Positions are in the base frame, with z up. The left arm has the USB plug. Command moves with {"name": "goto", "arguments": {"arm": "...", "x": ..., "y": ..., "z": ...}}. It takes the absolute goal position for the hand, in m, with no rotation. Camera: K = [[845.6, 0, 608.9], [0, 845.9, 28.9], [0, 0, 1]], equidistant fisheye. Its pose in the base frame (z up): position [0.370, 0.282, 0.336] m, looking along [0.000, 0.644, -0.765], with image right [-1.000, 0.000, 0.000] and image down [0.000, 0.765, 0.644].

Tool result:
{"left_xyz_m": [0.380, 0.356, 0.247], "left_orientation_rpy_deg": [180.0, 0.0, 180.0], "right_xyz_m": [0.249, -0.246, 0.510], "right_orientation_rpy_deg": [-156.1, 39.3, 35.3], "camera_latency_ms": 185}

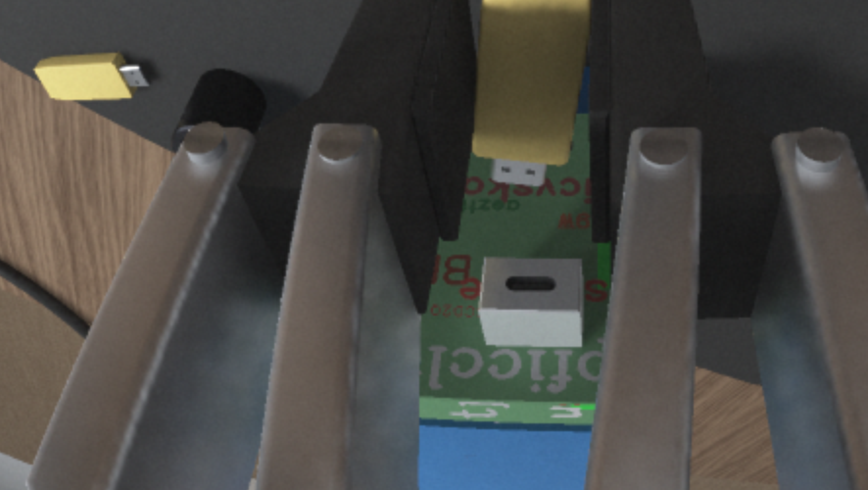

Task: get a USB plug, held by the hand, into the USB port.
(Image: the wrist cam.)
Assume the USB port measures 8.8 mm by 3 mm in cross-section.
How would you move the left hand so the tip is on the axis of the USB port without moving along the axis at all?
{"name": "goto", "arguments": {"arm": "left", "x": 0.380, "y": 0.356, "z": 0.249}}

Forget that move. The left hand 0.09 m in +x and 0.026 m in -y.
{"name": "goto", "arguments": {"arm": "left", "x": 0.470, "y": 0.330, "z": 0.247}}
